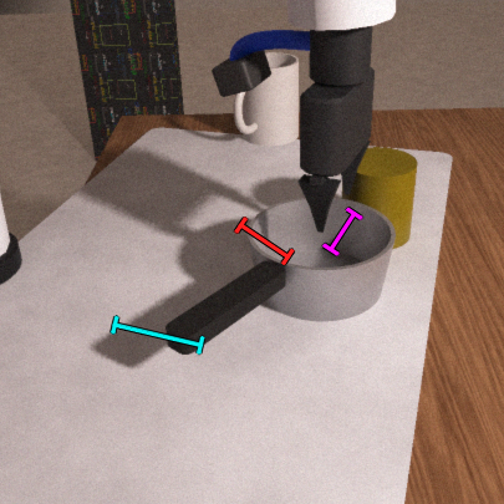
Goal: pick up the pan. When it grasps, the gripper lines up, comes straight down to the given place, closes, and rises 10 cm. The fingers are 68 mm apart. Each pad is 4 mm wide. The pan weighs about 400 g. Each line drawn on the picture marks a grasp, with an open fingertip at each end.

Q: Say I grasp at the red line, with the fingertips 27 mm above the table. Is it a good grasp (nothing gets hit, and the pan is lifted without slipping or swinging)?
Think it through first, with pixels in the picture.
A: Open fingertips: (240, 225) and (287, 256)
Way in: clear.
The fingers overlap it by 25 mm from their tips.
Width at the pads: 10 mm
Once gripped, the pads press on it about 25° from head-on.
Weight: about 400 g
Center of mass: (314, 267), 55 mm horizontally from the middle of where it's gripped
That's more twist than the pads can resist.
Answer: No.
